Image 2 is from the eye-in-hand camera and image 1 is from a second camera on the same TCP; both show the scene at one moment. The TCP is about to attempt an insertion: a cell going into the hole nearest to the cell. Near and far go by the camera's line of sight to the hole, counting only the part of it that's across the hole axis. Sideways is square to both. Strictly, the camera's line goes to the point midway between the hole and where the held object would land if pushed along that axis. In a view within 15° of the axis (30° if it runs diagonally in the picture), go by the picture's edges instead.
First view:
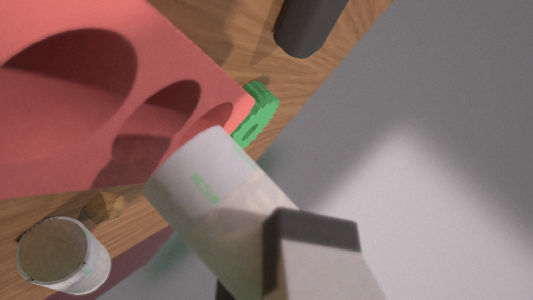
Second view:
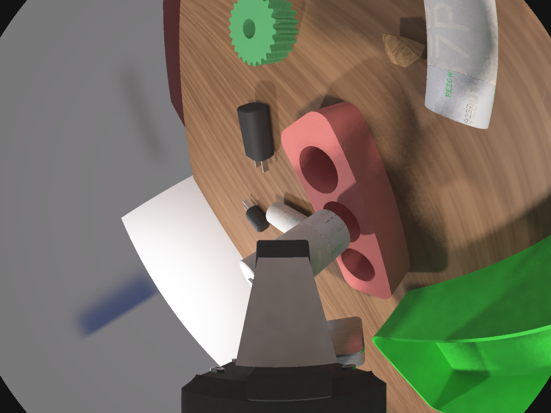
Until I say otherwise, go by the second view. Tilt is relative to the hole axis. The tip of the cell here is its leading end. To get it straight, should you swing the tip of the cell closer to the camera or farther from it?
closer
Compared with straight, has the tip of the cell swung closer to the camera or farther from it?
farther
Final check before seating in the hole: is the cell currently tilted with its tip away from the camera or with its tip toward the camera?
It is tilted with its tip 5° away from the camera.
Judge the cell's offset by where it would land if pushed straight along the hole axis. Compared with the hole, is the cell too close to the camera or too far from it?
Too close
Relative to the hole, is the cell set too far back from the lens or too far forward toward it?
Too far forward toward the lens, 3.6 mm.
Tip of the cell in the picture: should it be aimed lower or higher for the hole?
higher
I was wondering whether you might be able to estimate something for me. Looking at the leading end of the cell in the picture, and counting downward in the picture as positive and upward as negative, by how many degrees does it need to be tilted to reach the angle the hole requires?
-2°
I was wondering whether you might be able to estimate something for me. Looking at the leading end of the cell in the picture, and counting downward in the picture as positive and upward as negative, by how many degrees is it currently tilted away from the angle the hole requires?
+2°
